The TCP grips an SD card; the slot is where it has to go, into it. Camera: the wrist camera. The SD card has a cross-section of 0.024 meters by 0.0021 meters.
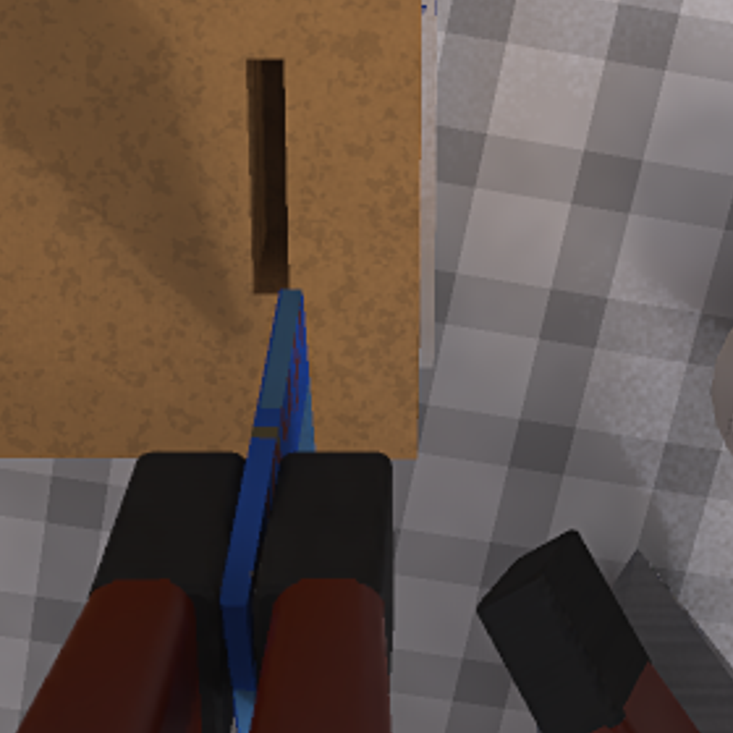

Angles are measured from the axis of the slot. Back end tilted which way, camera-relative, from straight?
Away from the camera.

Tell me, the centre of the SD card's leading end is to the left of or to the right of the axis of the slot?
right

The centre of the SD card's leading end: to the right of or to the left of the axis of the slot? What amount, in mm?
right, 6.5 mm

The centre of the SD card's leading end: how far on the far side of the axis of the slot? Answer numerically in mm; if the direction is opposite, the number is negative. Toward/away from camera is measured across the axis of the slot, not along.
15.2

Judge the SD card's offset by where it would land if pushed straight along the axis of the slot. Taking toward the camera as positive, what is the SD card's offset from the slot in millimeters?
-15.2 mm

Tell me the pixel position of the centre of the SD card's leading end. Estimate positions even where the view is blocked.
(299, 380)

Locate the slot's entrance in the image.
(268, 180)

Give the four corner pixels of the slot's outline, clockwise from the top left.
(245, 59), (284, 59), (289, 295), (252, 294)

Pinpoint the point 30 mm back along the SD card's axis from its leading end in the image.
(249, 677)

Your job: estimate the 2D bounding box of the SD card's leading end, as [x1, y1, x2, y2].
[279, 287, 316, 466]

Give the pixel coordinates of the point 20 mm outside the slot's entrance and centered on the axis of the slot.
(243, 288)

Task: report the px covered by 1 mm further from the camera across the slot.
9.2

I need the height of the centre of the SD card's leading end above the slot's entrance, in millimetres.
9.7 mm

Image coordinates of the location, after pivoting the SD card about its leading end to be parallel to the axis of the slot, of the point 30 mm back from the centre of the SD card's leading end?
(264, 612)

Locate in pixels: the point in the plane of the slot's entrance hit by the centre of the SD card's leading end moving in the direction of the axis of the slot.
(307, 324)

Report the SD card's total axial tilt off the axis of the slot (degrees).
14°
